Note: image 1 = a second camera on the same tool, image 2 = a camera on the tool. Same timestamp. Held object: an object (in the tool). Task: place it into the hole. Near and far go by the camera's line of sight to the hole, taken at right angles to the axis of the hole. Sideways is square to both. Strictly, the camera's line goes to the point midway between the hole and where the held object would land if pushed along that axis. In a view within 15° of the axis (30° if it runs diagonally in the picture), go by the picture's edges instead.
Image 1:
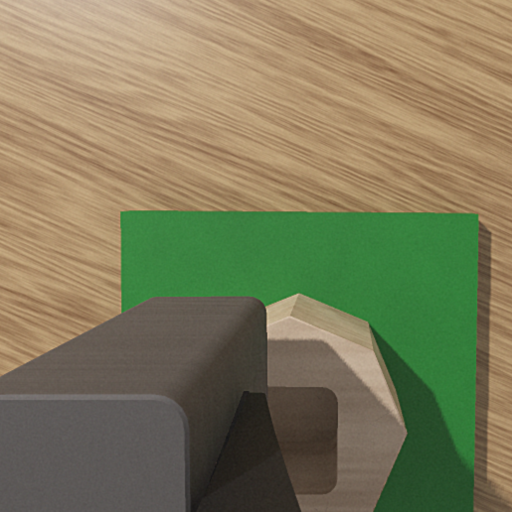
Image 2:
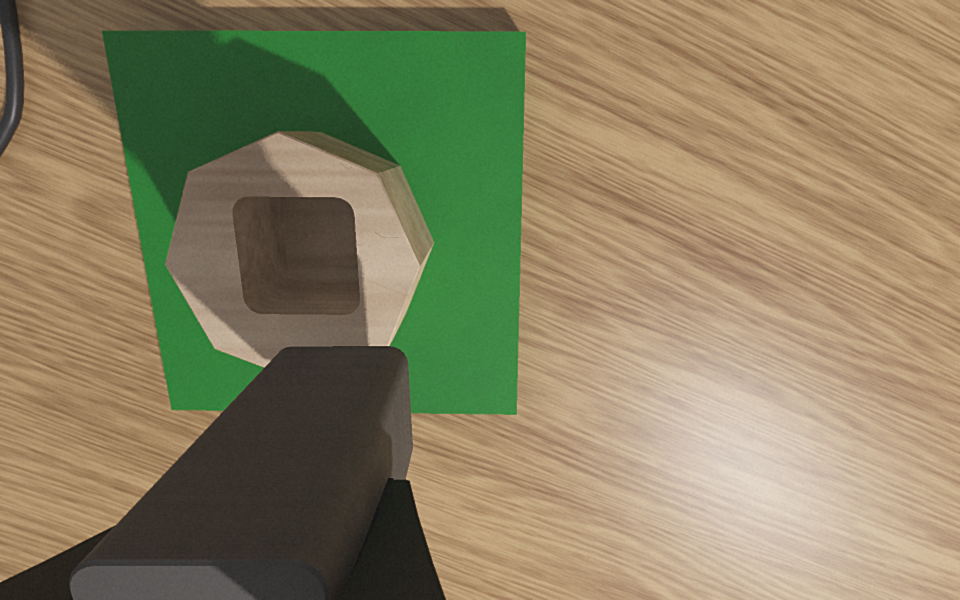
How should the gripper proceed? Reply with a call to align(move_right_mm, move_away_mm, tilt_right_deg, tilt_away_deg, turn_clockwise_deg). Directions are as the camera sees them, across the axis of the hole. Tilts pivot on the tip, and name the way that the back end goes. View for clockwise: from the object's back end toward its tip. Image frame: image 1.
align(28.3, 22.1, 1, 0, 1)
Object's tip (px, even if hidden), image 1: [204, 359]
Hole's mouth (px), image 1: [282, 440]
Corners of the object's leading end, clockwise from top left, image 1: [142, 298], [265, 297], [266, 419], [144, 419]
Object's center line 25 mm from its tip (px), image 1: [171, 397]
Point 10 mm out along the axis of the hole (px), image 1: [278, 457]
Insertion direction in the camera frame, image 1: [0.00, -0.04, 1.00]
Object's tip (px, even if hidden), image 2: [346, 405]
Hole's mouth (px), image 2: [297, 257]
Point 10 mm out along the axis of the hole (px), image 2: [283, 266]
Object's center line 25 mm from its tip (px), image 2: [314, 467]
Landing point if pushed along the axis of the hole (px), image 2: [367, 366]
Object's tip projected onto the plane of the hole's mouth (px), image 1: [224, 334]

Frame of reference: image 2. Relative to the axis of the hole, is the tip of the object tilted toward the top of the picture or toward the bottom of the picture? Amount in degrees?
Up, 1 degree

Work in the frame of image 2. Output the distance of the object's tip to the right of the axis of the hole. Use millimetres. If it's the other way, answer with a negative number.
+17

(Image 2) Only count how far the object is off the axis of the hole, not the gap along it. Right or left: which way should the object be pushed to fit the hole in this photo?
It should be pushed to the left.
